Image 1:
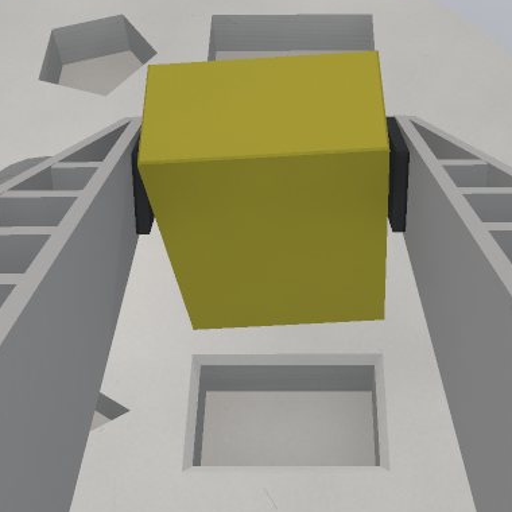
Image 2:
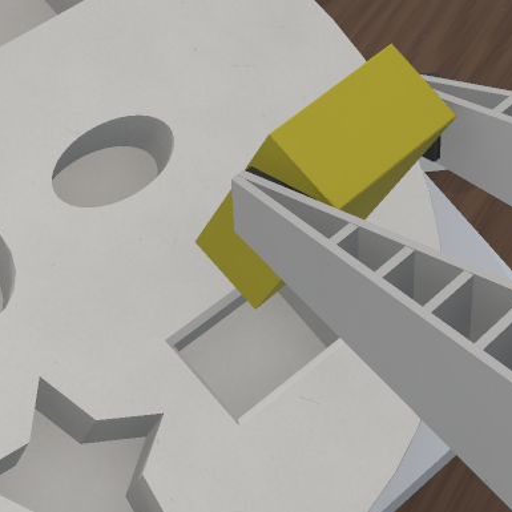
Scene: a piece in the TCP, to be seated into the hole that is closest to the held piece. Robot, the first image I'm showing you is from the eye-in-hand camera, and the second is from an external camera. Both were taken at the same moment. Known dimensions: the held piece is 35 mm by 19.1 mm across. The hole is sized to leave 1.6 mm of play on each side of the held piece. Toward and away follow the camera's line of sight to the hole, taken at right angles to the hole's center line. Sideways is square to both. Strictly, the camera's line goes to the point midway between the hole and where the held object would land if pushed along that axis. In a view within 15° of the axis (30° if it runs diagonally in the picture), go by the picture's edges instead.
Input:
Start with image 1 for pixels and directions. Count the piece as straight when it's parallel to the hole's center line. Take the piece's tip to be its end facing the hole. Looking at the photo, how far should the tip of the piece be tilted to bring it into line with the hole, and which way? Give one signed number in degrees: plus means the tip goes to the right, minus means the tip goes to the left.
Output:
-2.9°
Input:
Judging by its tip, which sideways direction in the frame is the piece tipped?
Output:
Right
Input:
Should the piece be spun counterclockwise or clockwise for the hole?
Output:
Clockwise
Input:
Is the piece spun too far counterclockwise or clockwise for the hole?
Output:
Counterclockwise
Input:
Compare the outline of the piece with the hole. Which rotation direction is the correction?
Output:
Clockwise
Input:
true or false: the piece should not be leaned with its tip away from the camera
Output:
true
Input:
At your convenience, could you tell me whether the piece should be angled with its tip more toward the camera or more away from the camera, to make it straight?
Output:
Toward
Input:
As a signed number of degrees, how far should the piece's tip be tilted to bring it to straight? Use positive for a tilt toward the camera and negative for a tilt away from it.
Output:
+1.8°
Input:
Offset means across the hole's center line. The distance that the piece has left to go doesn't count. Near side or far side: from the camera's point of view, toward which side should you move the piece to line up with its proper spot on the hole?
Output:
Near side
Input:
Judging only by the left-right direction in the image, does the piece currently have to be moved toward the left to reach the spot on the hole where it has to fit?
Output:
Yes
